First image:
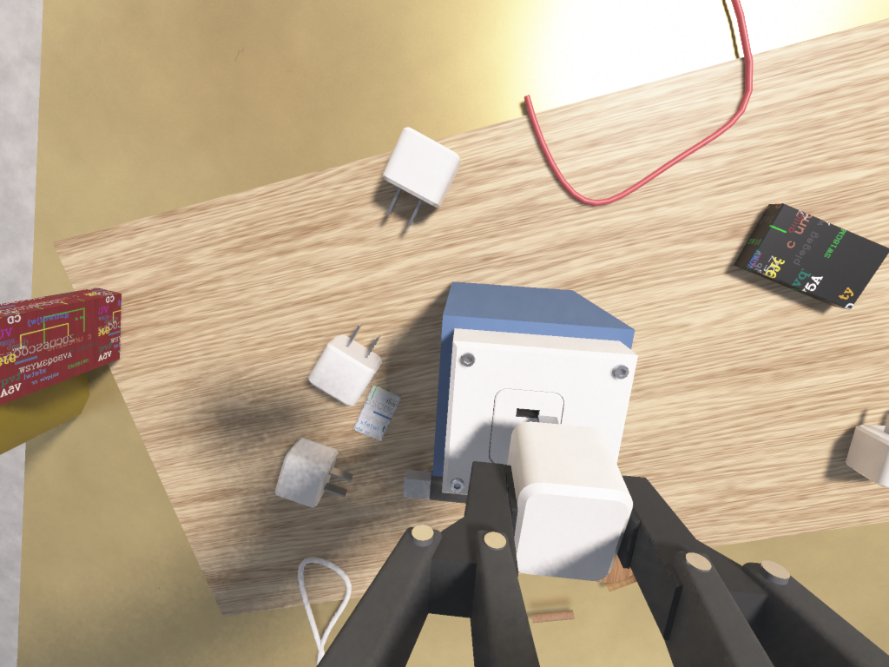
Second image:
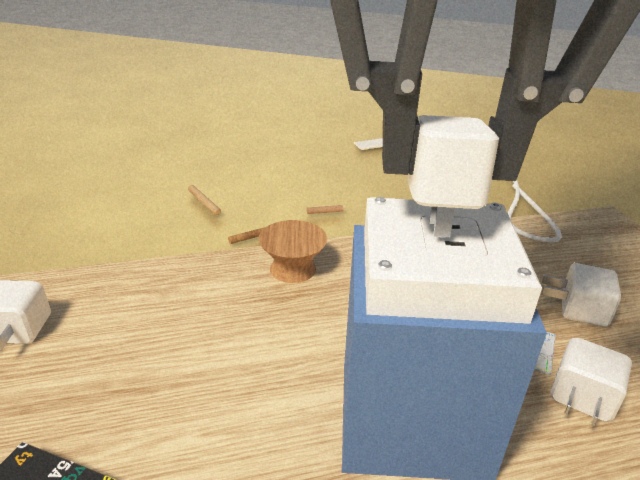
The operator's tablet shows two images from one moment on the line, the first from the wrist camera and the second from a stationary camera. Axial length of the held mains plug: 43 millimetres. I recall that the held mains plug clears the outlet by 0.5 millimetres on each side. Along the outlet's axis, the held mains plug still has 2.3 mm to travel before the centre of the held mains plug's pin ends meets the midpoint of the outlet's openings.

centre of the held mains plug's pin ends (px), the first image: [544, 432]
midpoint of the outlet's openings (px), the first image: [525, 429]
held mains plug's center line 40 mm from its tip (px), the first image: [566, 530]
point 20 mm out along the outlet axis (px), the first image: [534, 461]
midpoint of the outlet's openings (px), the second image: [452, 235]
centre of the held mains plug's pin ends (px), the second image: [439, 230]
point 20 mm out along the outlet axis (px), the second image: [461, 191]
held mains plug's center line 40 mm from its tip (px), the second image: [453, 131]
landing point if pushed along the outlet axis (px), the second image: [438, 235]
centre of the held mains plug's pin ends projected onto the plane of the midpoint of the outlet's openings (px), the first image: [543, 429]
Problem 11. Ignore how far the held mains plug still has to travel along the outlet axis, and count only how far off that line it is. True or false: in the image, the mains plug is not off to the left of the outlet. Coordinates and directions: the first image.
True
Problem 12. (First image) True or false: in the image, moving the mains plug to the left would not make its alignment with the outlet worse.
True
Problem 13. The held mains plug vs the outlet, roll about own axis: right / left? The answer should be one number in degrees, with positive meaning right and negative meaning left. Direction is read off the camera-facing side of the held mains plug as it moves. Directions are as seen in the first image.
0
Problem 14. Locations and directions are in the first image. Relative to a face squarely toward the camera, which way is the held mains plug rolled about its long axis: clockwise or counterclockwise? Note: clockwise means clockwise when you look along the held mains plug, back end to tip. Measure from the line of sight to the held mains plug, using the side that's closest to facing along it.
clockwise
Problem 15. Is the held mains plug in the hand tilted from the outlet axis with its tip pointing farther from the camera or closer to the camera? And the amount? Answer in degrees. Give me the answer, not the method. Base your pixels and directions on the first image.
closer, 8 deg
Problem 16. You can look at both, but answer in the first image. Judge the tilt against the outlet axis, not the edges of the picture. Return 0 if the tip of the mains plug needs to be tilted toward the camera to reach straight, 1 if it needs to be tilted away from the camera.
1
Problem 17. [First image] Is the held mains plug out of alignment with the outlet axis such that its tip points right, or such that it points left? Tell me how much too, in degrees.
right, 4 deg
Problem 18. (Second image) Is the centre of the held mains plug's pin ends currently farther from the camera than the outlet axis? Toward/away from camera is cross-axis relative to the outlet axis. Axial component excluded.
no
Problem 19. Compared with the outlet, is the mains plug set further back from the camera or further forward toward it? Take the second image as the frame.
Further forward
